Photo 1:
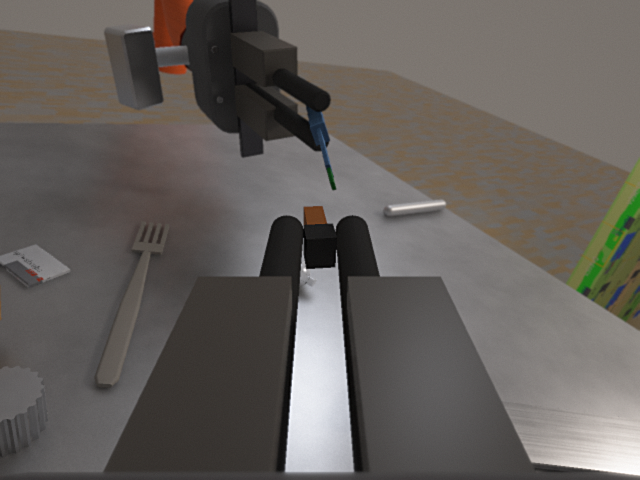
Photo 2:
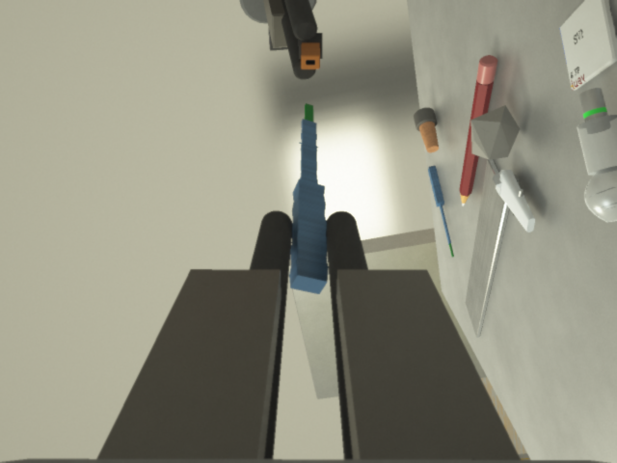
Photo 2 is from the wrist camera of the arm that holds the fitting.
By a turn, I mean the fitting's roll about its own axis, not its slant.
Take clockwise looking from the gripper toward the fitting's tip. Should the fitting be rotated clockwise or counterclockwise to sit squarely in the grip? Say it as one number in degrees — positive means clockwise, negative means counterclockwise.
-19.7
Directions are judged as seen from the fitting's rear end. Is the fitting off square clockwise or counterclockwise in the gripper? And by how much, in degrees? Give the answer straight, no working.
19.7° clockwise
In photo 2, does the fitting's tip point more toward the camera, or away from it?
away
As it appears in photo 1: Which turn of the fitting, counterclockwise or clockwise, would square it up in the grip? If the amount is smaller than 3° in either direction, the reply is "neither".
clockwise
